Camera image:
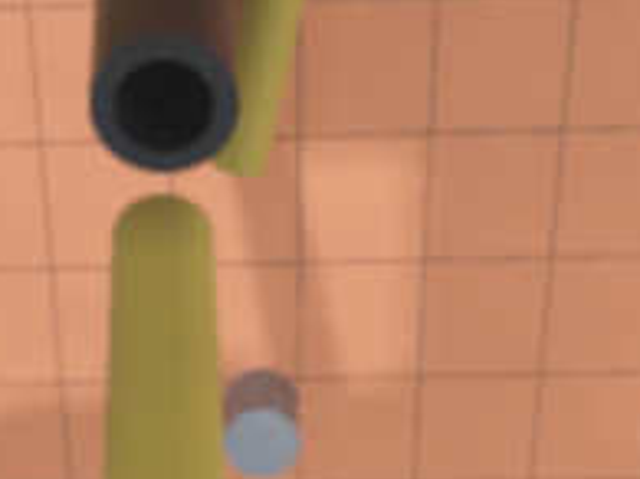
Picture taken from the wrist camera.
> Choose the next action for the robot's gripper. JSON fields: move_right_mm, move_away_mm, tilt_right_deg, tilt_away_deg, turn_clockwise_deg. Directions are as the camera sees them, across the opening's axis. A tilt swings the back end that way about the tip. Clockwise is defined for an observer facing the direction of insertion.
{"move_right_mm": 0.1, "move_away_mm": 0.4, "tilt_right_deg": 0, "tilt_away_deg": 0, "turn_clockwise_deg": 0}
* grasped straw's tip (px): x=163, y=238
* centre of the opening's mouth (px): x=164, y=106
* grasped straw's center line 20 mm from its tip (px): x=163, y=365
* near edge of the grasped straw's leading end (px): x=163, y=193
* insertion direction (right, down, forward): [-0.01, -0.75, 0.66]
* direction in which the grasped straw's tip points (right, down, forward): [-0.01, -0.75, 0.66]
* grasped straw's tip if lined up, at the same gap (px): x=164, y=241
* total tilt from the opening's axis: 0°
